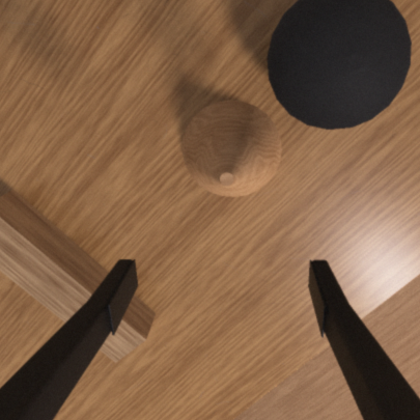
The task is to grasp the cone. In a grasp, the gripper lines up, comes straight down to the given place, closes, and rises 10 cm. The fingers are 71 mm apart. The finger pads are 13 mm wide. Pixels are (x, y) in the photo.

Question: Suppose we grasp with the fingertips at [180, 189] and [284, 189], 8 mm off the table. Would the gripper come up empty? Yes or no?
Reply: Yes
